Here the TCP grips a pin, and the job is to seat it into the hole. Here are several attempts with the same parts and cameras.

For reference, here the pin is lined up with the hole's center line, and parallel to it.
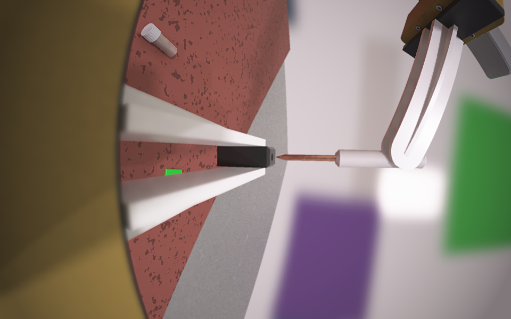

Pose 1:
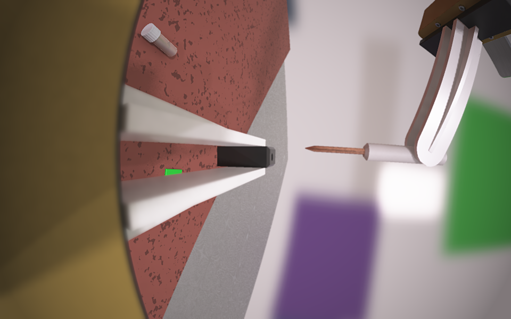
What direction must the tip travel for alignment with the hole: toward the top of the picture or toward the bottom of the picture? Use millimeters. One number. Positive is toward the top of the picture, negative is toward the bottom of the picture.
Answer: -6
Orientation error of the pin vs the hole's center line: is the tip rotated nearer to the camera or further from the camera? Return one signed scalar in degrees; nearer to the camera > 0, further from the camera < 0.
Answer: 0
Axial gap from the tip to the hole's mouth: 20 mm

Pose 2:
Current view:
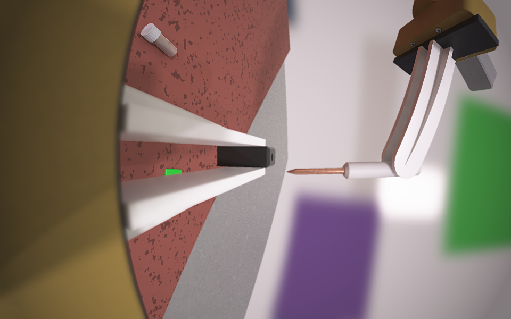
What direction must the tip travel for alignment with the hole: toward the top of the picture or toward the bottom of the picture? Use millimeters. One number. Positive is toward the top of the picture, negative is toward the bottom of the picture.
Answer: 9
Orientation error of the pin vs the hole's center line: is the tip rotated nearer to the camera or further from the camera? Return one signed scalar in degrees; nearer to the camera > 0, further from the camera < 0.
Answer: 10
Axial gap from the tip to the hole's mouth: 9 mm

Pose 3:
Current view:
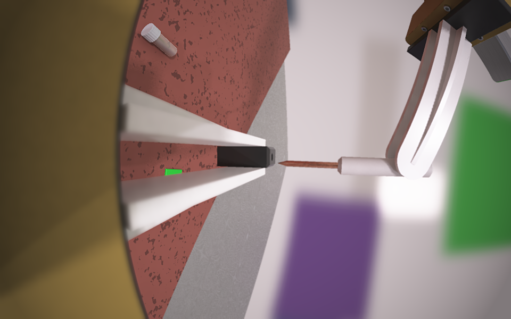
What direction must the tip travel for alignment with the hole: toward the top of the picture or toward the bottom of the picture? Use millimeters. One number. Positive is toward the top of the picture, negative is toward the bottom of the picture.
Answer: 4
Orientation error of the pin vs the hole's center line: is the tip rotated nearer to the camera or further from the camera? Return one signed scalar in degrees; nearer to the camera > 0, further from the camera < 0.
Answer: -5
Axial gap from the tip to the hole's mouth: 4 mm

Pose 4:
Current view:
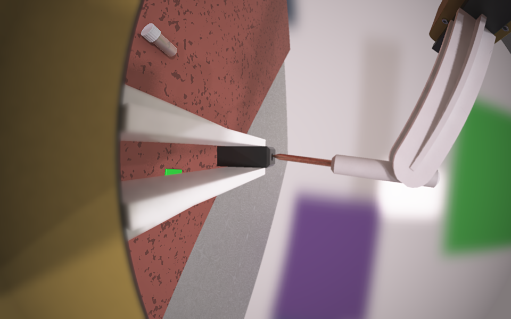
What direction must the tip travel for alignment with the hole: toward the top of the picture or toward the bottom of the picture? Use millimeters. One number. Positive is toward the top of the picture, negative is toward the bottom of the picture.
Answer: -1
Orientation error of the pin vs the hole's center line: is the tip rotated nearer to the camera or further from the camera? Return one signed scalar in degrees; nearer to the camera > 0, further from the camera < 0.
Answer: -13
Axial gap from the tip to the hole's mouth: 0 mm

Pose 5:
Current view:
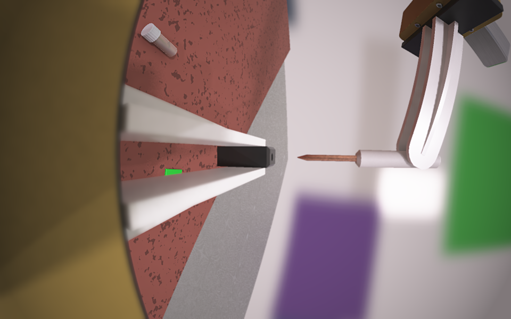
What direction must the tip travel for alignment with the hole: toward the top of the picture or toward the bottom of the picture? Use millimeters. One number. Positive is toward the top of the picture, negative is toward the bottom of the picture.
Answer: 0
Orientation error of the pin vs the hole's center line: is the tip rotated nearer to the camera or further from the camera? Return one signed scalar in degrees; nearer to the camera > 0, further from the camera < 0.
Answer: 0
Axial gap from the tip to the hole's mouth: 15 mm

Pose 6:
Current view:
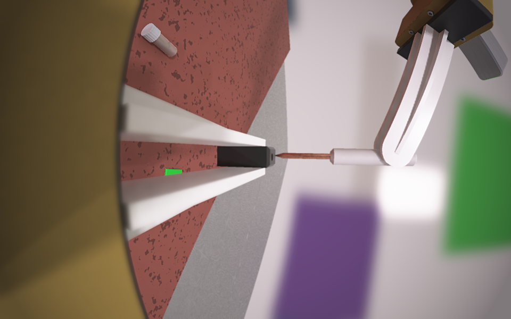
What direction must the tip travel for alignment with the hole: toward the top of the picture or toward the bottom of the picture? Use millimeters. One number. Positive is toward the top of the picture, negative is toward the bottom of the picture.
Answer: -1
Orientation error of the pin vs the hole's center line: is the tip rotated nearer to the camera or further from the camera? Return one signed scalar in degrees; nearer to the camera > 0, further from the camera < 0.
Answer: 0
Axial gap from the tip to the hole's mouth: 0 mm

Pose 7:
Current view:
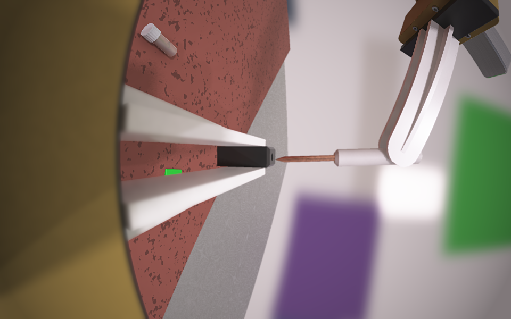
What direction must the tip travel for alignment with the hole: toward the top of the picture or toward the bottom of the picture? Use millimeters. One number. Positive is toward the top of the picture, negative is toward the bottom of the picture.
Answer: 1
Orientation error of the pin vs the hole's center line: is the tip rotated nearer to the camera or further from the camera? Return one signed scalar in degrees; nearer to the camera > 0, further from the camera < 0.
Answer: 3
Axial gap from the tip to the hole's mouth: 2 mm
